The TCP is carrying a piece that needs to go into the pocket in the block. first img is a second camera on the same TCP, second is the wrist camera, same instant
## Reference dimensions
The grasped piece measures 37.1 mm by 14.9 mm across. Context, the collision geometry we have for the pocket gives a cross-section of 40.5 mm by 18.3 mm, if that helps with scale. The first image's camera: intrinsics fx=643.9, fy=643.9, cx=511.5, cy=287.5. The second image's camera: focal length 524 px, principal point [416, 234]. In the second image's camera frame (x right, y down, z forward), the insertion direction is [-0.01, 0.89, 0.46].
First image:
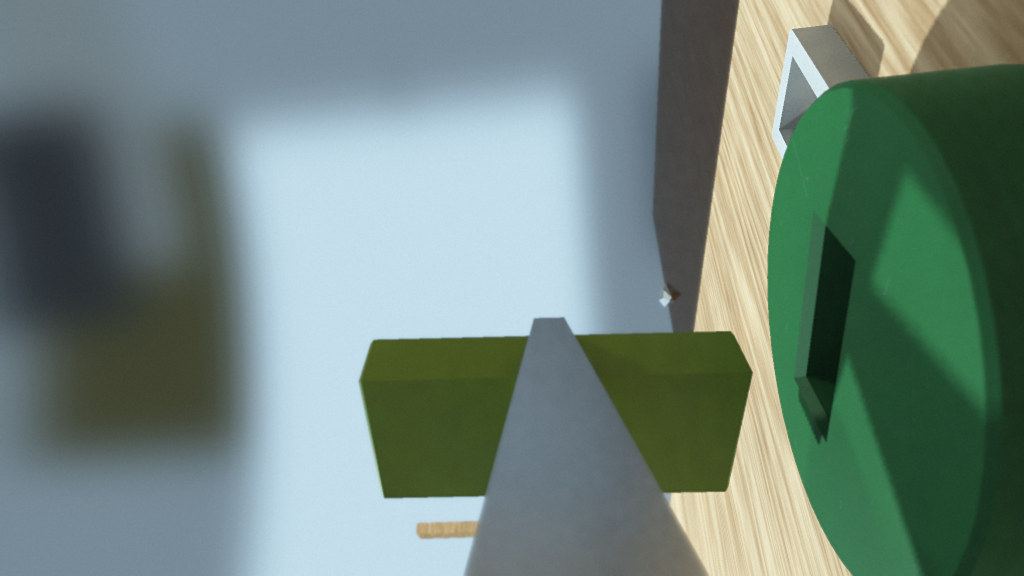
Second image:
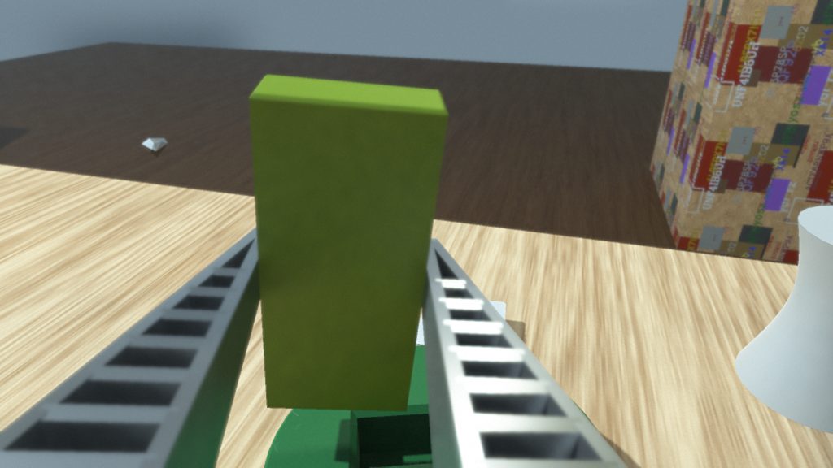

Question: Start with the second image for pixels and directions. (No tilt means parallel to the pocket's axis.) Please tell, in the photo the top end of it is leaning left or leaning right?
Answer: right
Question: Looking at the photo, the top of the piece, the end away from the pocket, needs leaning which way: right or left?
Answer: left
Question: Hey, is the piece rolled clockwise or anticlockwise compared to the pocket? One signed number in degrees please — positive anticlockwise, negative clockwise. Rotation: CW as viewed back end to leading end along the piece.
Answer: -2
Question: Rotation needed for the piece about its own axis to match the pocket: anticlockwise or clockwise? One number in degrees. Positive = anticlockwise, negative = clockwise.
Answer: +2
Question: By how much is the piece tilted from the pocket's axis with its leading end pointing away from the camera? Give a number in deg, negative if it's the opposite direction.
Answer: +4
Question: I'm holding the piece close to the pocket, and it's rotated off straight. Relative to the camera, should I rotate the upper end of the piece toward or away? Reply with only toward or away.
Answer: away
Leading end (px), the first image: [731, 413]
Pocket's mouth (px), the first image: [820, 328]
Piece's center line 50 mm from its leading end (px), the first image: [519, 417]
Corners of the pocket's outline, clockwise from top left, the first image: [815, 223], [849, 265], [824, 429], [797, 376]
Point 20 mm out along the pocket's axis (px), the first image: [723, 334]
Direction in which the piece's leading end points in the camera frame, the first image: [1.00, -0.02, -0.02]
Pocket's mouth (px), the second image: [425, 432]
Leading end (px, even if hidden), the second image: [339, 390]
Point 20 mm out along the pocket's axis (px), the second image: [426, 381]
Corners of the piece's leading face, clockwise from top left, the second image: [278, 370], [401, 374], [403, 411], [270, 407]
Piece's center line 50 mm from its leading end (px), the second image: [346, 238]
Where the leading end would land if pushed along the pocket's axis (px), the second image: [343, 432]
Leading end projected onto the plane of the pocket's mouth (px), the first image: [805, 409]
